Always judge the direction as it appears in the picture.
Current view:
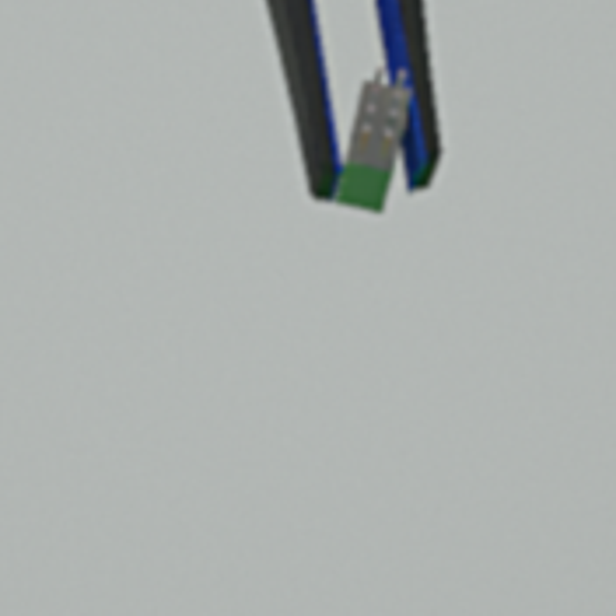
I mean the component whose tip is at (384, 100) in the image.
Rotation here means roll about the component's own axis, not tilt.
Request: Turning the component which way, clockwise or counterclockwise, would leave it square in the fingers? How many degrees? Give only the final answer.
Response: counterclockwise, 21°
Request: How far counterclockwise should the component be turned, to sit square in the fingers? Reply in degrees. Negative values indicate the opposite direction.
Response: 21
